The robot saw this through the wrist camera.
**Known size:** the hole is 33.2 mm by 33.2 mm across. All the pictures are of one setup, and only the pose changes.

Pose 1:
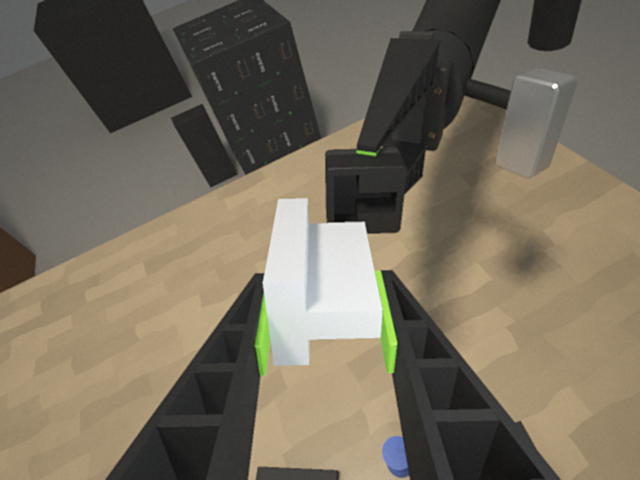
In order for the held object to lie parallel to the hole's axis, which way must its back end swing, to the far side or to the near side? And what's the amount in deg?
4° to the far side
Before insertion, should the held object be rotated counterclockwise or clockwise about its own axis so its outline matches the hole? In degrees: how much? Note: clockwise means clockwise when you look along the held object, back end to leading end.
0°
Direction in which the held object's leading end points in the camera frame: [-0.01, -0.53, 0.85]

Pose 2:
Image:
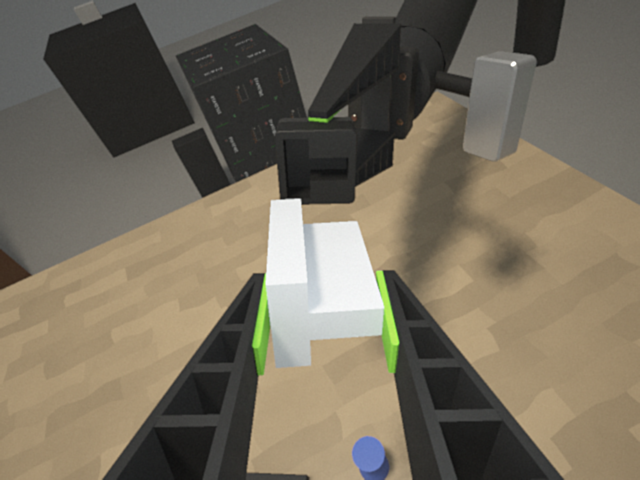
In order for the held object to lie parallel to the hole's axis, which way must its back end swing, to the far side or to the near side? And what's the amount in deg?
0°
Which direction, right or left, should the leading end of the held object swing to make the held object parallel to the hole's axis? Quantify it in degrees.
4° right
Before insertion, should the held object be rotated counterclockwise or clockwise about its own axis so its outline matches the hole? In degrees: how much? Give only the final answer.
0°
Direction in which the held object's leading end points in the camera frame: [-0.08, -0.53, 0.85]

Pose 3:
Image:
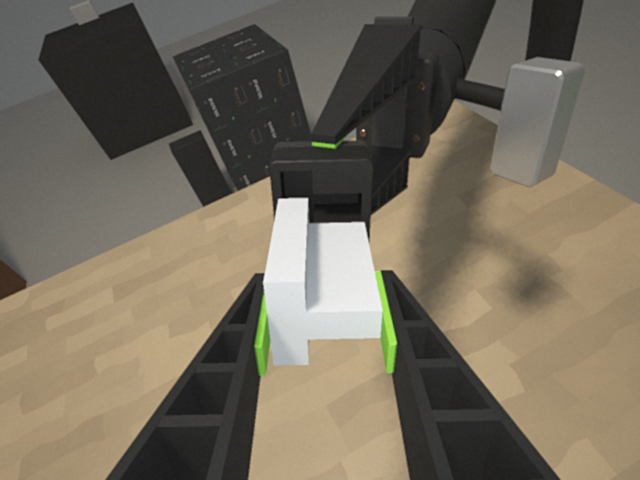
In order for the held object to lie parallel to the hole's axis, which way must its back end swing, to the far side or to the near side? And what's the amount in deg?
0°
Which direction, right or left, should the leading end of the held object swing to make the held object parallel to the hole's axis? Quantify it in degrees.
0°
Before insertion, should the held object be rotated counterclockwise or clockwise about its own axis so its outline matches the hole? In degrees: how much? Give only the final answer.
0°
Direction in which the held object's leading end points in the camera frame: [-0.01, -0.53, 0.85]

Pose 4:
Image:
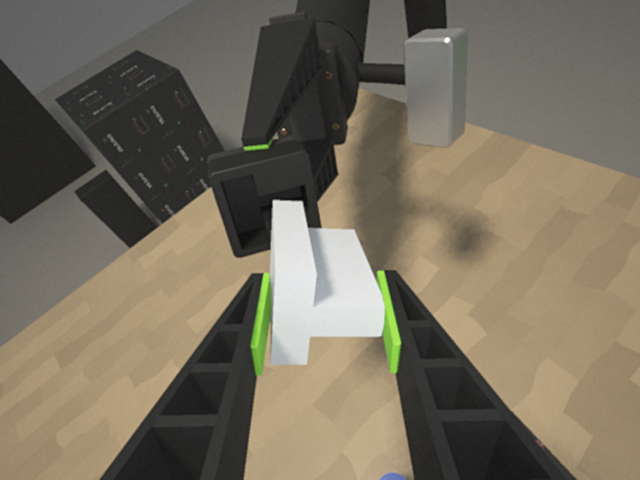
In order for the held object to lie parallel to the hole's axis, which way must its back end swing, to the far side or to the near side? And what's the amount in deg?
5° to the far side
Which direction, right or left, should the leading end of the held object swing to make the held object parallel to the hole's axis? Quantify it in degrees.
8° left
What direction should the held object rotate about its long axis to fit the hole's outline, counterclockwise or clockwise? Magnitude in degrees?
15° counterclockwise
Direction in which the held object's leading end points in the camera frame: [-0.11, -0.47, 0.88]

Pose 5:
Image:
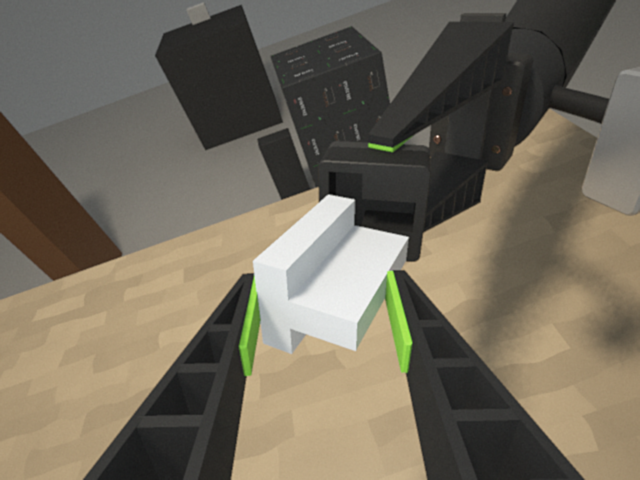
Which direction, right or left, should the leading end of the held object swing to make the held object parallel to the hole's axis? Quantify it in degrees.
14° left
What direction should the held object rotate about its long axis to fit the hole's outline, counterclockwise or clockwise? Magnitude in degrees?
0°
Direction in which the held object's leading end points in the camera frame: [0.44, -0.46, 0.77]

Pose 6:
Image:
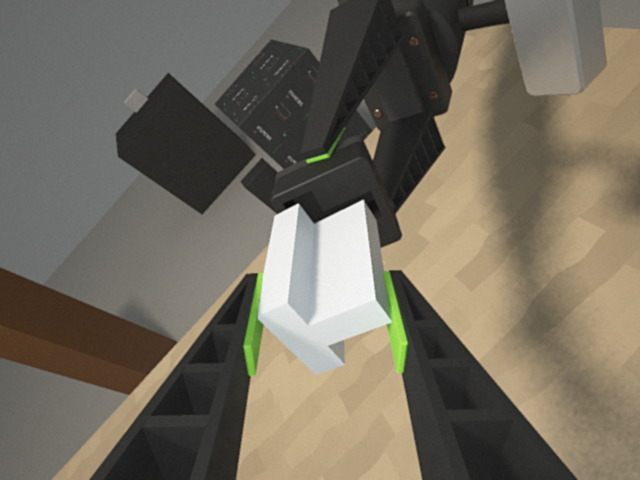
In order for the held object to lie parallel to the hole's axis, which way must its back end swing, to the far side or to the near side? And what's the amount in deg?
4° to the near side
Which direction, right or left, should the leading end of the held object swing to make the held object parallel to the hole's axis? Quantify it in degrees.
1° left
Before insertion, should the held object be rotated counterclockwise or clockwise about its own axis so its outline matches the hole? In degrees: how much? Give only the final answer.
5° clockwise
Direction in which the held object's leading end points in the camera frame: [0.02, -0.61, 0.79]

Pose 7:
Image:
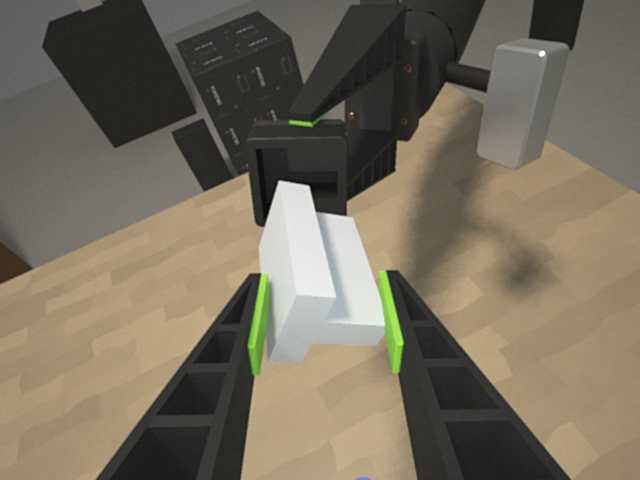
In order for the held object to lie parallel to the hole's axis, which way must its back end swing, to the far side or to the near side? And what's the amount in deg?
9° to the near side
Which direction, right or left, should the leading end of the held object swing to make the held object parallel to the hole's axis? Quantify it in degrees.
11° right
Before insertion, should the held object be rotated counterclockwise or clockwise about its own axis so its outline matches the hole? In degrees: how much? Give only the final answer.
19° counterclockwise
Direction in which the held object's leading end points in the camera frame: [-0.16, -0.68, 0.71]

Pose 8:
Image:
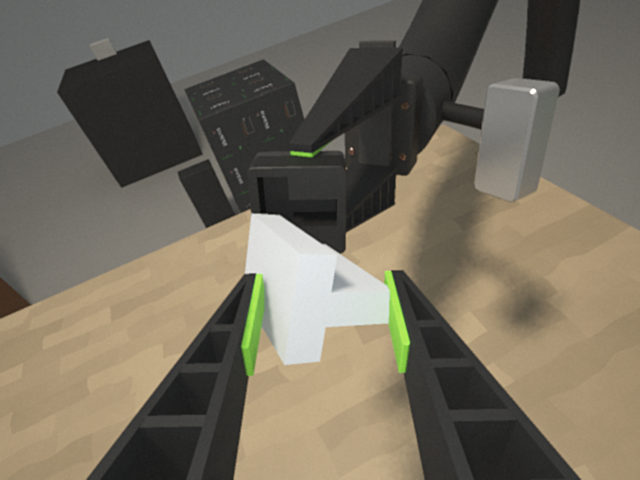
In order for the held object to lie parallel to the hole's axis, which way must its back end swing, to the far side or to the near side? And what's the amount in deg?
15° to the far side
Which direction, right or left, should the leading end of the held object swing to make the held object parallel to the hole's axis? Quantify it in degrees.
22° right
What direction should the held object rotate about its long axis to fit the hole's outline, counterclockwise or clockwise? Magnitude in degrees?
13° counterclockwise
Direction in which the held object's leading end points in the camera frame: [-0.40, -0.27, 0.88]
